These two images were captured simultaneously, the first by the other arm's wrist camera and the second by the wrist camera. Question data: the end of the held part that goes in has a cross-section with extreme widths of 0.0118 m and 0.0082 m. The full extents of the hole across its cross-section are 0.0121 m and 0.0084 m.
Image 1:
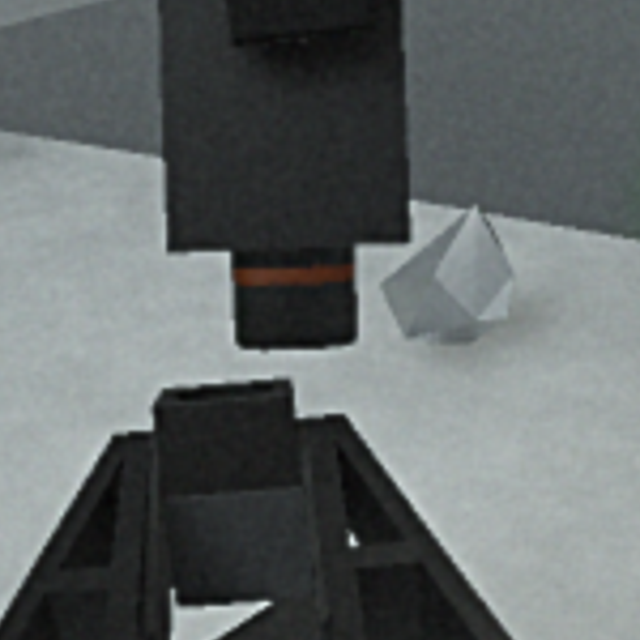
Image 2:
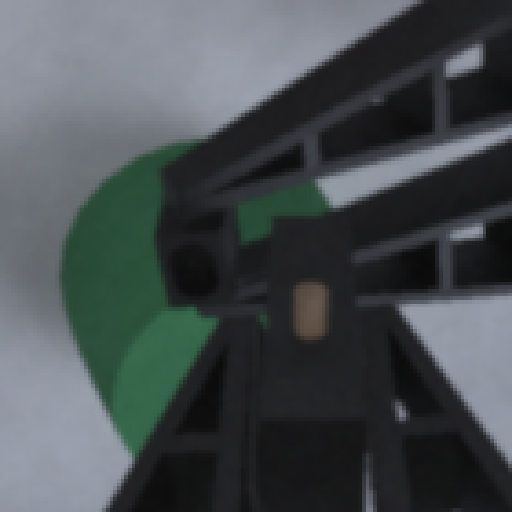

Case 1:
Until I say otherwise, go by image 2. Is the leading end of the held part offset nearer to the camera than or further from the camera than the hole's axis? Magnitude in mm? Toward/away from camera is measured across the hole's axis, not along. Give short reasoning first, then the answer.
Image 2: tip at [312, 246], hole at [194, 271]
Image 1: tip at [297, 344], hole at [224, 391]
Let g be the gap along the axis, d the offset away from image 2's camera, and s the offset to the right in image 2
s ≈ 19.9 mm
In image 2 it looks -7.4 mm out along the axis: 0.57 g + 0.81 d - 0.08 s = -7.4
In image 1 it looks 3.8 mm out along the axis: 0.98 g + 0.05 d - 0.17 s = 3.8
Solving: g = 8.0 mm, d = -12.8 mm
So: Nearer, 12.8 mm
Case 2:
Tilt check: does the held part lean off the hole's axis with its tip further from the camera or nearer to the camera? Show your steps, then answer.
Tip at [312, 246]
50 mm back along its center line: [314, 455]
If it were straight, that would be at [317, 466]
The difference has a component of 11.5 px nearer to the camera
At about 5.65 px/mm, that's 11.5 / 5.65 = 2.0 mm
Its tail end leans asin(2.0 / 50) = 2° that way, so its tip points further from the camera
So: Further
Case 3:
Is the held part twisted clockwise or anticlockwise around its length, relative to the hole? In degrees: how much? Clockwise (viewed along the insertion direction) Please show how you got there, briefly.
Across its tip, its midline runs from [288, 247] to [335, 246]
Matched to the hole, that would run from [288, 248] to [335, 244]
So it's rolled about 5° clockwise
So: Clockwise, 5°
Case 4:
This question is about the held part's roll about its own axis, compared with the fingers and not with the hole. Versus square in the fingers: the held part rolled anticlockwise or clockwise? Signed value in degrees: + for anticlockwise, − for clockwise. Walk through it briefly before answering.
Across its tip, its midline runs from [288, 247] to [335, 246]
Square in the fingers, that would run from [288, 248] to [335, 244]
So it's rolled about 5° clockwise
So: -5
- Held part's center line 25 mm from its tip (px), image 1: [286, 79]
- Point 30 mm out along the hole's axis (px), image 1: [201, 131]
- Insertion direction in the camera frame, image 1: [0.08, 1.00, 0.05]
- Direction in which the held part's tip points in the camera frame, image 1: [0.04, 1.00, 0.04]
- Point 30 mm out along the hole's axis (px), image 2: [176, 382]
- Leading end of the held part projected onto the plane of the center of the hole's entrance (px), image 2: [312, 221]
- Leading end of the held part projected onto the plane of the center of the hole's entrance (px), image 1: [304, 425]
